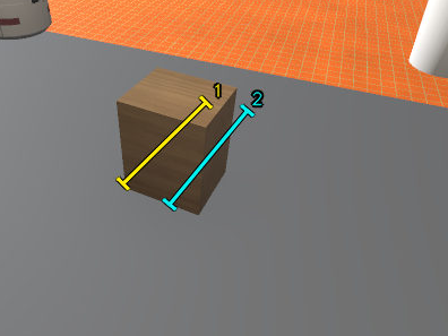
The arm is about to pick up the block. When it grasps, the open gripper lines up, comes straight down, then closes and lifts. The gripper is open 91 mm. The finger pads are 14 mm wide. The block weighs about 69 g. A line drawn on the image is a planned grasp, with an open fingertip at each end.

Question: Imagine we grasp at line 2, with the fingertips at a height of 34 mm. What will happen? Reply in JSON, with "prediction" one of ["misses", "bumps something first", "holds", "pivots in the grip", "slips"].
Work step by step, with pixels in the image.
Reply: Open fingertips: [169, 204] and [247, 110]
Way in: clear.
The fingers overlap it by 25 mm from their tips.
Width at the pads: 40 mm
Once gripped, the pads press on it head-on.
Weight: about 69 g
Center of mass: [177, 140], 22 mm horizontally from the middle of where it's gripped
The pads can hold that.
Answer: {"prediction": "holds"}
